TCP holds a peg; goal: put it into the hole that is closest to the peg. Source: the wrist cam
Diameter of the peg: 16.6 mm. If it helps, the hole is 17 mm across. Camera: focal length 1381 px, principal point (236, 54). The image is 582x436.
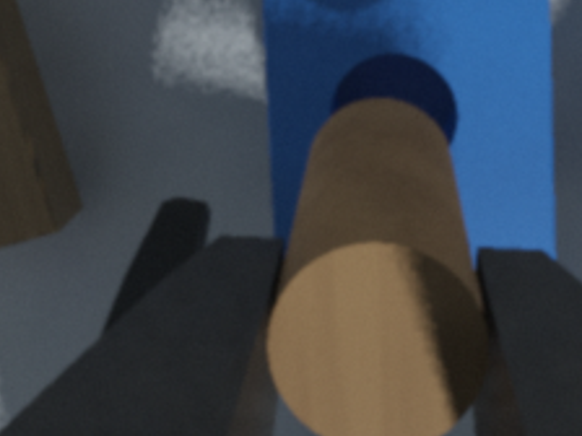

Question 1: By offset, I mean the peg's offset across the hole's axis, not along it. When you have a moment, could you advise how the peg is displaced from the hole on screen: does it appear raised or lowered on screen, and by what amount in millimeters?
Lowered, 1.9 mm

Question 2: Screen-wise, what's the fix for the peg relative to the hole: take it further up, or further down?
Take it further up on the screen.

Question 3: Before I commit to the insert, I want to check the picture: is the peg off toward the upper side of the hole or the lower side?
It's off toward the lower side in the picture.

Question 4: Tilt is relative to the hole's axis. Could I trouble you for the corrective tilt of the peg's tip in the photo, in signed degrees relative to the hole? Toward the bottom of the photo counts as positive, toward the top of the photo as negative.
+2°

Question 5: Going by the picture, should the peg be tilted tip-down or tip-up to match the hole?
tip-down

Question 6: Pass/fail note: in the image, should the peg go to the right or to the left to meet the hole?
To the right

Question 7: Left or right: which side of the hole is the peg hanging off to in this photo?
left
